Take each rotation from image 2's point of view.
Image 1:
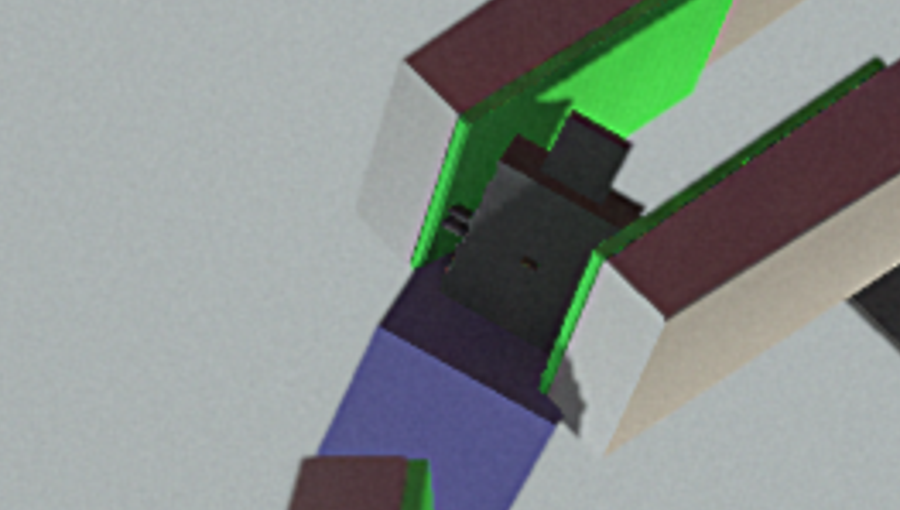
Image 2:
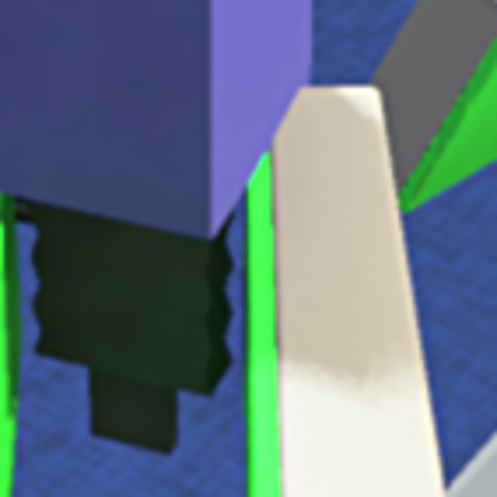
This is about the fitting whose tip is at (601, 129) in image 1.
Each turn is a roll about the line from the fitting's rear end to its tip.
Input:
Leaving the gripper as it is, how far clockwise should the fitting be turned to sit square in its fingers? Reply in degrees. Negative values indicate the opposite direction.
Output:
-21.3
